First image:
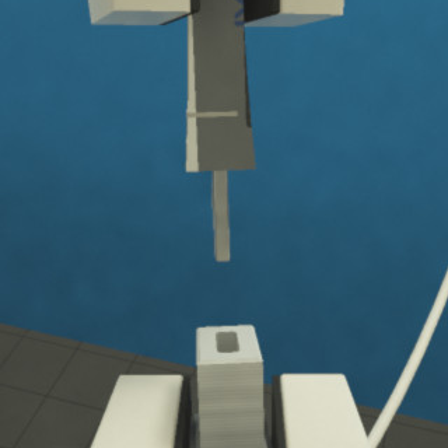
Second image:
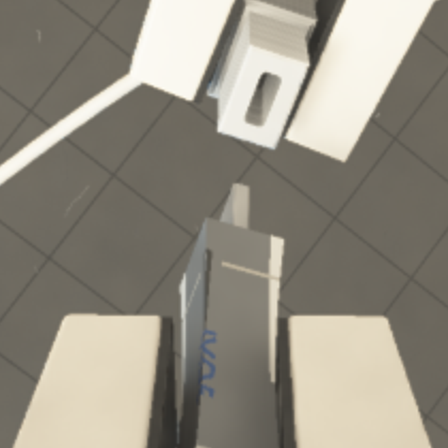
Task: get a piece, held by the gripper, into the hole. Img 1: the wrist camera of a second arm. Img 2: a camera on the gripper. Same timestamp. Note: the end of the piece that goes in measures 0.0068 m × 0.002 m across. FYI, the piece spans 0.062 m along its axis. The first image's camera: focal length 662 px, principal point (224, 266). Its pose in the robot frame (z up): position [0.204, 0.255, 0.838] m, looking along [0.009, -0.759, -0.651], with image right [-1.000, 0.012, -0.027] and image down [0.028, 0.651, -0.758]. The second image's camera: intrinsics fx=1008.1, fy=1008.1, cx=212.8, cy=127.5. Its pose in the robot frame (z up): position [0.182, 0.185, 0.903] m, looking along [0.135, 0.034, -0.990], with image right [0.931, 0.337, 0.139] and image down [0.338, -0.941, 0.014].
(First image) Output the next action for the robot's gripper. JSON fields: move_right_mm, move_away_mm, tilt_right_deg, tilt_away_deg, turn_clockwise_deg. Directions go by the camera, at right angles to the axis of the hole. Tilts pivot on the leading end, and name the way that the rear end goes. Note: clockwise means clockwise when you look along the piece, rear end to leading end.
{"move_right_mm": 0.4, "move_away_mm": -11.4, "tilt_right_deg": 0, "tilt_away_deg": -1, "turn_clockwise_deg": 1}

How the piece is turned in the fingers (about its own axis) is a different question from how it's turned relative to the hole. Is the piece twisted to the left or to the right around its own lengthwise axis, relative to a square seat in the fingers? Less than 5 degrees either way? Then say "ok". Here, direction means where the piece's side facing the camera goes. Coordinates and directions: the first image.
left
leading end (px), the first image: (221, 256)
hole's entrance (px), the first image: (227, 341)
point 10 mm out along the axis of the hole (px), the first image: (225, 267)
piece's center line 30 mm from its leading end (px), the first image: (215, 38)
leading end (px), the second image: (233, 205)
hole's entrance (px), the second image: (262, 99)
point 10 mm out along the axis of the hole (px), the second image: (264, 133)
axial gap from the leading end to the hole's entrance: 8.8 mm
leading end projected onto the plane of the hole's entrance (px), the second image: (233, 172)
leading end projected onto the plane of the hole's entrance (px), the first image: (223, 314)

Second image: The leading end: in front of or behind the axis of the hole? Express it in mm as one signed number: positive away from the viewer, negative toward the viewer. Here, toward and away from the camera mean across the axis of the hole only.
10.7
